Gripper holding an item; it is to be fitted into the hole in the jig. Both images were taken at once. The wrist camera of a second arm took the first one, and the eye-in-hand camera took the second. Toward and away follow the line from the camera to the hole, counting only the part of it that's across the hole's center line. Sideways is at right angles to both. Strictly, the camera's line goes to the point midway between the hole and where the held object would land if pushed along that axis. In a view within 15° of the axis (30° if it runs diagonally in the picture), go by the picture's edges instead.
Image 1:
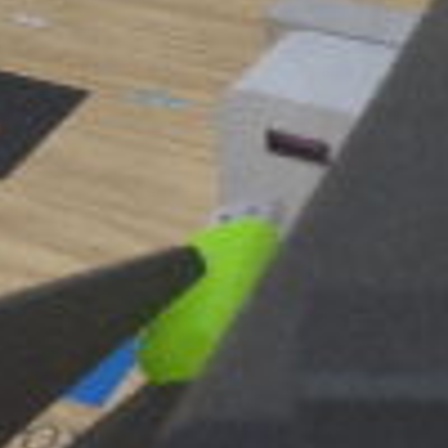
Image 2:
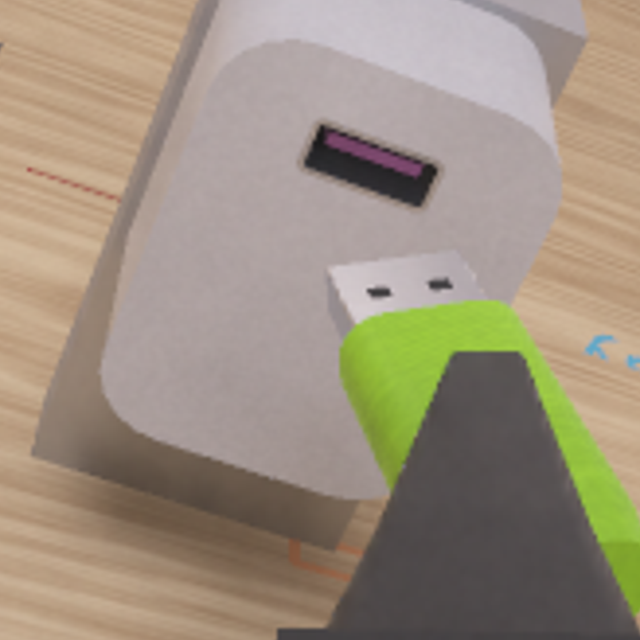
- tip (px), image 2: [392, 279]
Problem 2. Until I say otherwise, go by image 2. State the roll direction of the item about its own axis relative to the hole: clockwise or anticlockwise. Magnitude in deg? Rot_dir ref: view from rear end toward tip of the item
anticlockwise, 23 deg
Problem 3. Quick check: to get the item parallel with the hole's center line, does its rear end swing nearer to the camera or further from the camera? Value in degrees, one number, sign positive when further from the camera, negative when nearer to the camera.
0
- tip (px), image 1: [252, 209]
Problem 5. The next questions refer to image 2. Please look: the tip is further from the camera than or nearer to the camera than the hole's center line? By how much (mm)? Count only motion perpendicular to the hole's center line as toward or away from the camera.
0 mm
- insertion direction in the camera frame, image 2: [-0.03, -0.53, 0.85]
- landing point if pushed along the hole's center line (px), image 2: [391, 166]
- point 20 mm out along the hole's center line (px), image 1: [247, 205]
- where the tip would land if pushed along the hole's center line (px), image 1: [306, 146]
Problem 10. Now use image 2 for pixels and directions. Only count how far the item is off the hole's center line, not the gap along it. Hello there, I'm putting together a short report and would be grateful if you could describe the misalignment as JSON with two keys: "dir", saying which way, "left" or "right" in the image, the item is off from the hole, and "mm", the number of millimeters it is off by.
{"dir": "right", "mm": 2}
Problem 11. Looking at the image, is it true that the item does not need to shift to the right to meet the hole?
Yes
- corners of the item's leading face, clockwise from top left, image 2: [325, 266], [458, 248], [458, 292], [327, 310]
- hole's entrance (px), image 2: [371, 166]
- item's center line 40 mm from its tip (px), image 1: [189, 335]
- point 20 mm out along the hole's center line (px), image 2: [370, 269]
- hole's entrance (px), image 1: [297, 148]
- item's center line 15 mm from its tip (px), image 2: [439, 366]
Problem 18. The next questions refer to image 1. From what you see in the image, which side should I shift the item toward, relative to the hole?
The left
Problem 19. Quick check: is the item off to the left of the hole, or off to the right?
It's off to the right.
